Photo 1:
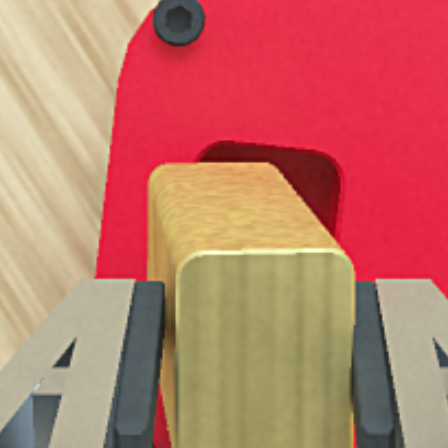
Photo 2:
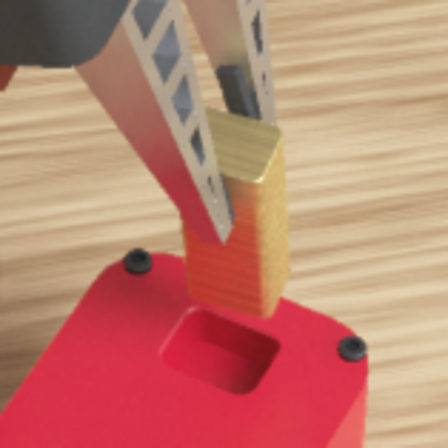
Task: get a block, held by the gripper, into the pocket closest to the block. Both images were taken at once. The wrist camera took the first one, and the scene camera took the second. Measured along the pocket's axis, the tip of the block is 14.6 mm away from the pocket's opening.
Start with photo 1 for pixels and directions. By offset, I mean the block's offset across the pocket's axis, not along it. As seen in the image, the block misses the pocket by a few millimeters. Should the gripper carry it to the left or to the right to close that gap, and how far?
To the right, 4.8 mm
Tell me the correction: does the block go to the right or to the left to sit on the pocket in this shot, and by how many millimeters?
To the right, 4.8 millimeters
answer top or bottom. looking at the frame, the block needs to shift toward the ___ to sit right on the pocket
bottom
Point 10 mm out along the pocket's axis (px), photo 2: (220, 315)
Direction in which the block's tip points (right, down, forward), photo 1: [-0.14, -0.02, 0.99]
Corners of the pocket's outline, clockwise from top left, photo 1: (199, 142), (344, 158), (323, 339), (177, 324)
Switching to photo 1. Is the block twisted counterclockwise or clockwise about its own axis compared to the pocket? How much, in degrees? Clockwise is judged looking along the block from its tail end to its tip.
6.3° counterclockwise
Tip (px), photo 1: (214, 249)
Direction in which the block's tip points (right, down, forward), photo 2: [0.02, 0.45, 0.89]
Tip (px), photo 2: (239, 282)
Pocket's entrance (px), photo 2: (220, 350)
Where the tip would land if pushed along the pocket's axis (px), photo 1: (214, 223)
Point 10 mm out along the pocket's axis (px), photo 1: (264, 259)
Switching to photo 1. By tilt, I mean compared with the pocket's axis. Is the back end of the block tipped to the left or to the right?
right
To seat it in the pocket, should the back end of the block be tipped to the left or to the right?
left
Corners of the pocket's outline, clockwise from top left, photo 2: (193, 303), (284, 340), (247, 397), (155, 359)
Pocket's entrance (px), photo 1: (261, 241)
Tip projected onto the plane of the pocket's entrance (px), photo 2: (238, 333)
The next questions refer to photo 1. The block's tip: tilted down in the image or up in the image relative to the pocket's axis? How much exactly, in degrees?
1.2° up
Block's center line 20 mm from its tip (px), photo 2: (234, 215)
